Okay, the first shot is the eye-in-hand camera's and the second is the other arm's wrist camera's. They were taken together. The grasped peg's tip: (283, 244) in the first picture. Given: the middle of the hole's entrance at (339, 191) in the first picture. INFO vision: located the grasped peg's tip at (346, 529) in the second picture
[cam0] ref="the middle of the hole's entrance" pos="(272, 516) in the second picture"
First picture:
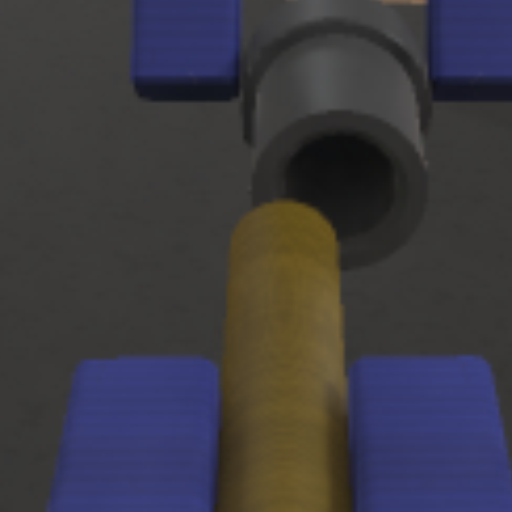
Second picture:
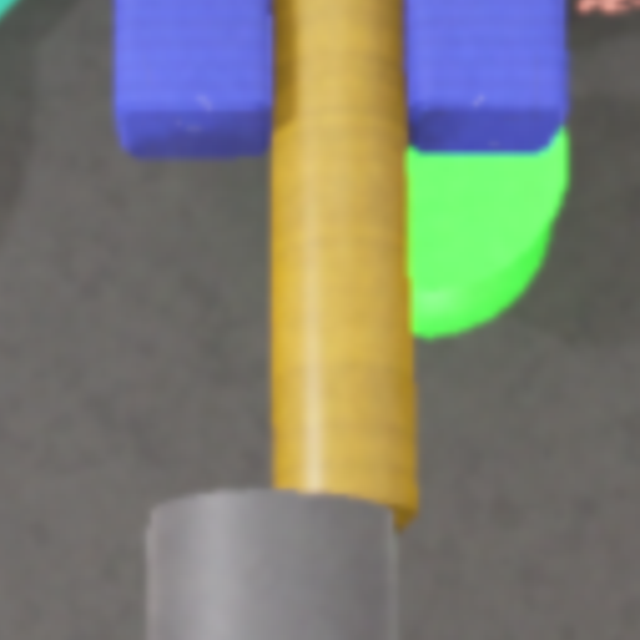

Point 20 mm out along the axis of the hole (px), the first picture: (345, 318)
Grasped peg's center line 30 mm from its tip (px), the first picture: (283, 456)
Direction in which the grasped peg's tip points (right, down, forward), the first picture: [-0.04, -0.40, 0.92]
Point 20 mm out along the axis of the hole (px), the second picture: (272, 200)
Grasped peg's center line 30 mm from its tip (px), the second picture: (338, 78)
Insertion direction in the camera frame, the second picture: [0.00, 0.97, -0.24]
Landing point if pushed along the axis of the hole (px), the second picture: (346, 532)
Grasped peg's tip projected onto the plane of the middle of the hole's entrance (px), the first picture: (283, 243)

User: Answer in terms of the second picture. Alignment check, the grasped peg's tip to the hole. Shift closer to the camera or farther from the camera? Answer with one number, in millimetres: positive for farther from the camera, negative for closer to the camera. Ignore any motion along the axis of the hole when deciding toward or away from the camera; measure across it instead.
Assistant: -4.8

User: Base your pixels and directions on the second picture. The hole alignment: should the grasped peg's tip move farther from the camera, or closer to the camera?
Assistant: Closer

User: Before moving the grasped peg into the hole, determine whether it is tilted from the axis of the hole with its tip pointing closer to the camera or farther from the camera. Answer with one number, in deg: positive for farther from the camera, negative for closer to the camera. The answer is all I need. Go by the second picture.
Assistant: 0
